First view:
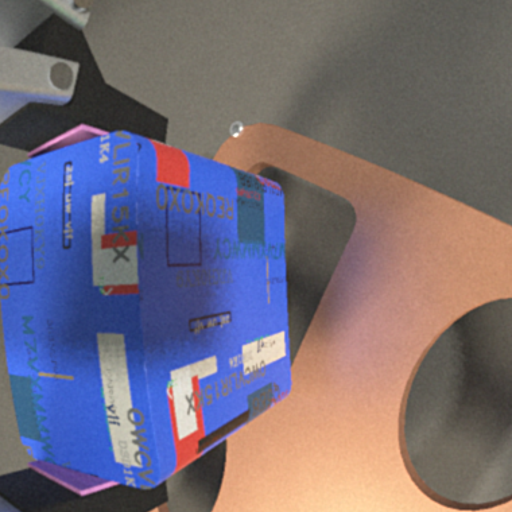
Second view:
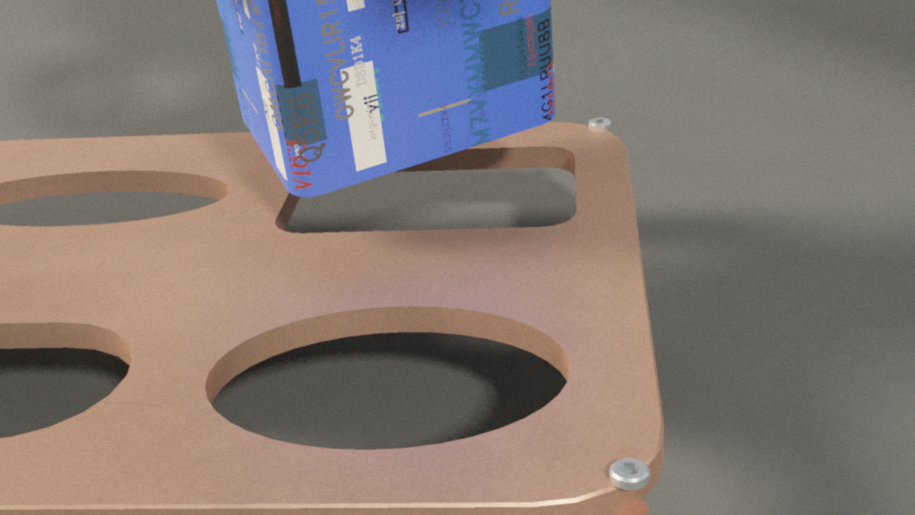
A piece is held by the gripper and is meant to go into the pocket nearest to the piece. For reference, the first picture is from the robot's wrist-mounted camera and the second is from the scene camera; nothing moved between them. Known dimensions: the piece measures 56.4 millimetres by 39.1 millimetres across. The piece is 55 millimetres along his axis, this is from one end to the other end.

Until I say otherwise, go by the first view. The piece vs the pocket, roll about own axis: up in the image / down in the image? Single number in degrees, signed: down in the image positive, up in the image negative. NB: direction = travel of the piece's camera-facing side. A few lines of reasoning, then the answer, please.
Across its leading end, its midline runs from [217, 186] to [227, 397]
Matched to the pocket, that would run from [261, 193] to [187, 383]
So it's rolled about 28° up in the image
Final answer: -28

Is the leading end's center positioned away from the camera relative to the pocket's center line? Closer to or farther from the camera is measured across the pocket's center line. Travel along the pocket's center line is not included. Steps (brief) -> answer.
The first view: leading end at [219, 293], pocket at [261, 274]
The second view: leading end at [396, 114], pocket at [431, 186]
Let g be the gap along the axis, d the offset away from the first view's camera, and s the offset downward in the first view
s ≈ 5.9 mm
In the first view it looks 10.6 mm out along the axis: 0.6 g + 0.8 d - 0.03 s = 10.6
In the second view it looks 15.2 mm out along the axis: 0.92 g + 0.37 d - 0.1 s = 15.2
Solving: g = 16.8 mm, d = 0.9 mm
Final answer: yes

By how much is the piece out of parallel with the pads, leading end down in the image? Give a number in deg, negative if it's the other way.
-6

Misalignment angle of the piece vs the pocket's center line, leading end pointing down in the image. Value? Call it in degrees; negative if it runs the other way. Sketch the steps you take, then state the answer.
Leading end at [219, 293]
50 mm back along its center line: [78, 313]
If it were straight, that would be at [52, 286]
The difference has a component of 23.1 px down in the image
At about 5.55 px/mm, that's 23.1 / 5.55 = 4.2 mm
Its rear end leans asin(4.2 / 50) = 5° that way, so its leading end points up in the image
Final answer: -5

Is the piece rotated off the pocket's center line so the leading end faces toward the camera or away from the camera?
away

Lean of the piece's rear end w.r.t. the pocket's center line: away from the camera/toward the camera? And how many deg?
11° toward
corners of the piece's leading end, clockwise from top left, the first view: [160, 194], [283, 178], [293, 401], [171, 392]
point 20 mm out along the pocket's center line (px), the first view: [215, 269]
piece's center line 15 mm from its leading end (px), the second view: [387, 48]
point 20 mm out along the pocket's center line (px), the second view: [423, 96]
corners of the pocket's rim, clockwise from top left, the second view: [308, 154], [574, 145], [576, 225], [268, 234]
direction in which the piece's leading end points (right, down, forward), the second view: [0.08, 0.79, 0.61]
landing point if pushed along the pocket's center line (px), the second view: [403, 190]
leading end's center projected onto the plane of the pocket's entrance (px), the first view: [257, 294]
